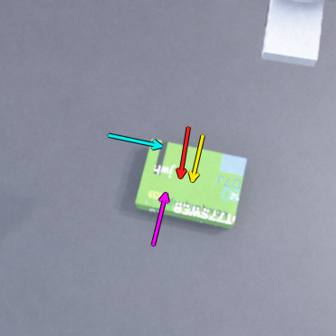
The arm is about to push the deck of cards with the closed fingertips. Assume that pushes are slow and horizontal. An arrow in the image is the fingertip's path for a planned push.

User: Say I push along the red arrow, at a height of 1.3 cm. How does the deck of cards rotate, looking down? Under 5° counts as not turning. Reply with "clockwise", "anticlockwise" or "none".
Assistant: anticlockwise
